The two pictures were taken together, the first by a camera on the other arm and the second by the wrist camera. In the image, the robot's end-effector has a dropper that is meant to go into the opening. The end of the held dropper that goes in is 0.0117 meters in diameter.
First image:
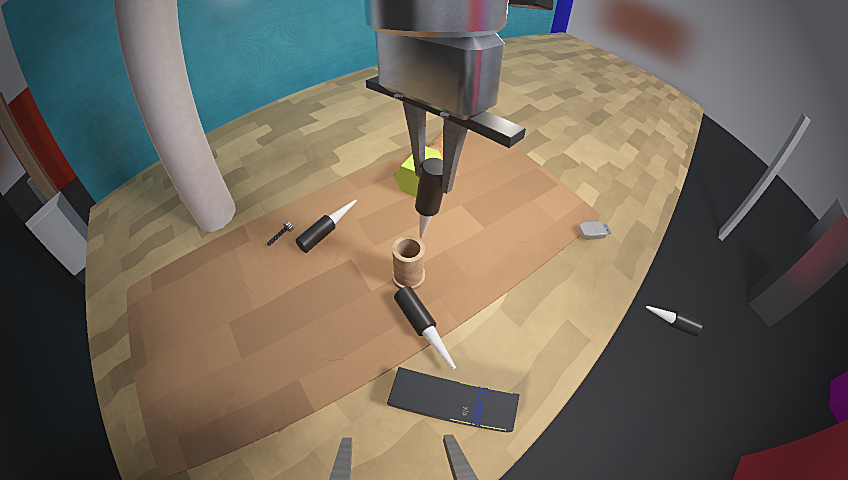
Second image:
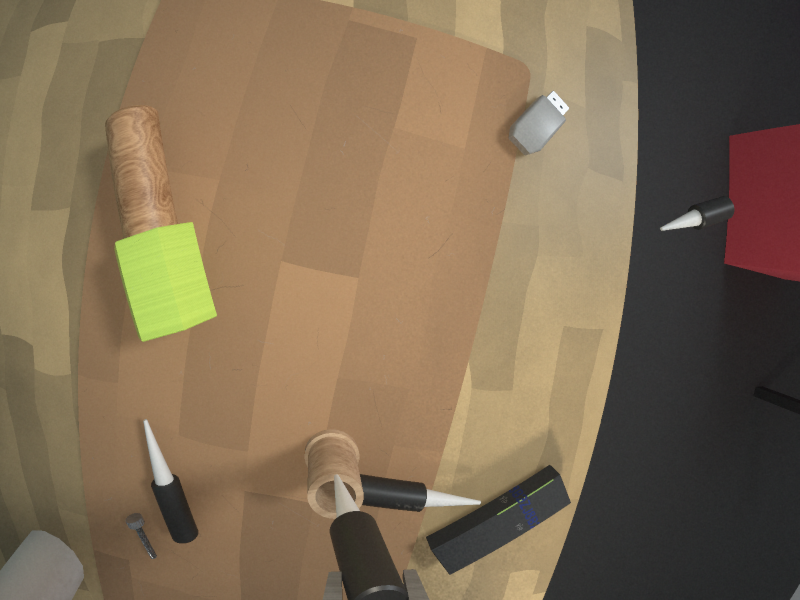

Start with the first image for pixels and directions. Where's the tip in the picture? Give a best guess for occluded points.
(421, 237)
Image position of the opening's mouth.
(408, 248)
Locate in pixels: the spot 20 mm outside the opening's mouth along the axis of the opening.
(408, 232)
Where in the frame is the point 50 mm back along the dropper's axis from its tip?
(429, 197)
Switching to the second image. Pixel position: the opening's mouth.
(335, 497)
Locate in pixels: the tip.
(336, 476)
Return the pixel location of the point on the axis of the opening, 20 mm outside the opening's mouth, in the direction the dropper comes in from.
(338, 522)
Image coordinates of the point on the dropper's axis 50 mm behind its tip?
(359, 546)
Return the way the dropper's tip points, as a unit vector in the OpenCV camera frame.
[-0.30, -0.13, 0.94]
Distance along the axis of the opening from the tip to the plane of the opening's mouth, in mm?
3.1 mm
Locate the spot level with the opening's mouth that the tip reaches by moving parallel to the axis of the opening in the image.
(336, 473)
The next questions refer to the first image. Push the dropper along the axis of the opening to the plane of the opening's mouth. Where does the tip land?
(421, 239)
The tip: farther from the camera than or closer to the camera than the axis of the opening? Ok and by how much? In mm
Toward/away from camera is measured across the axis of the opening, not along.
farther, 9.6 mm
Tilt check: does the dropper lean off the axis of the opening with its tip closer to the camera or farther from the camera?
farther
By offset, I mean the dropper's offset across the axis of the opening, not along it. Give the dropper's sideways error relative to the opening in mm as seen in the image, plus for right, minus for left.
+9.9 mm
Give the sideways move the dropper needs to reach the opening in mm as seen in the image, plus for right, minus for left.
-9.9 mm
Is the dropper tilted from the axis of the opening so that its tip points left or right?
left
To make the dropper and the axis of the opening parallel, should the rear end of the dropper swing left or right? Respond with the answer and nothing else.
left
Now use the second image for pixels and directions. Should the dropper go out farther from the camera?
Yes
